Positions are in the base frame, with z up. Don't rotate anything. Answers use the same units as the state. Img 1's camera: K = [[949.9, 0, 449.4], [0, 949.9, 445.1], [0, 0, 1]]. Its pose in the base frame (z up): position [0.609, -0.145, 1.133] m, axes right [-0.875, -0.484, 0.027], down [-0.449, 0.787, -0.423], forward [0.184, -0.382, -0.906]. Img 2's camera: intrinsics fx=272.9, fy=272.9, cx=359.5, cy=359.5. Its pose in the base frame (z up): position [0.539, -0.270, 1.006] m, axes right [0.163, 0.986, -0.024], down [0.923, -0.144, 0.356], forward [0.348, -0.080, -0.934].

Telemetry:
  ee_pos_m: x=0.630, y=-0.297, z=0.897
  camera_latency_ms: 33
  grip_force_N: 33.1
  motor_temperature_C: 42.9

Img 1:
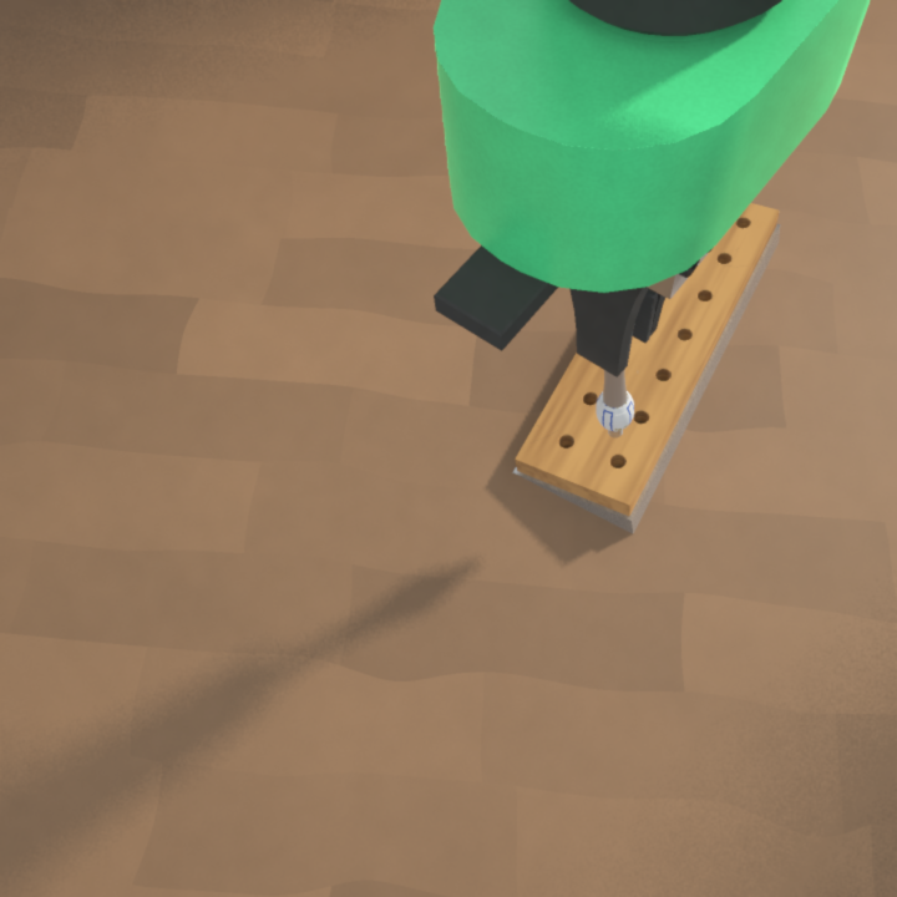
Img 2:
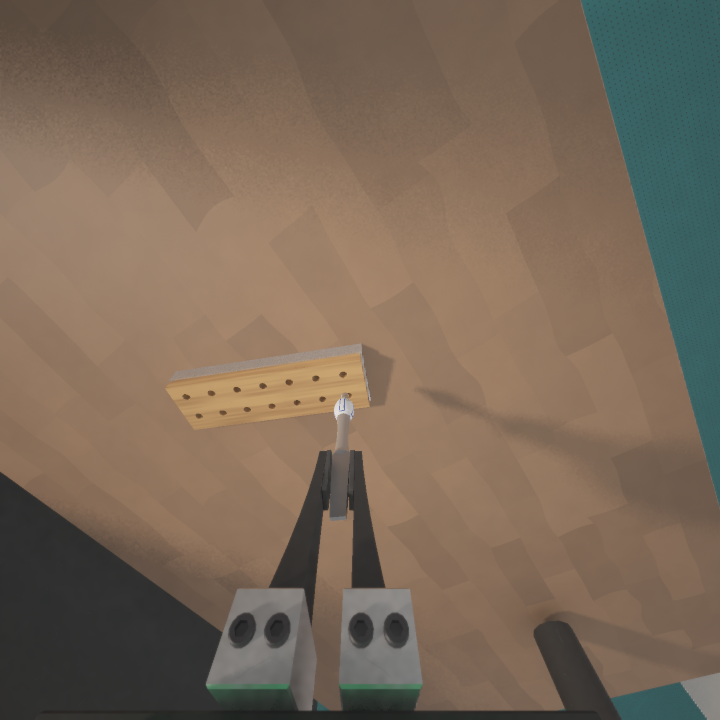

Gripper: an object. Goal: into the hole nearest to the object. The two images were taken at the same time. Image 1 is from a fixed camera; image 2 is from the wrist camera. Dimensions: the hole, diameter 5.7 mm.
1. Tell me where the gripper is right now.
x=0.630, y=-0.297, z=0.897
